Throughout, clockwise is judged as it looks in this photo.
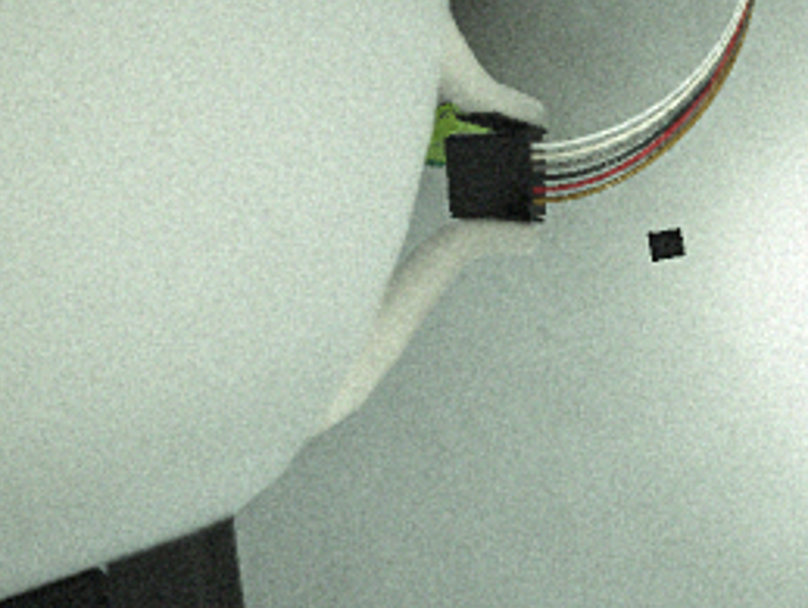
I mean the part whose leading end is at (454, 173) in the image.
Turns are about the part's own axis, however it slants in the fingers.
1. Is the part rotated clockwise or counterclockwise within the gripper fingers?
counterclockwise
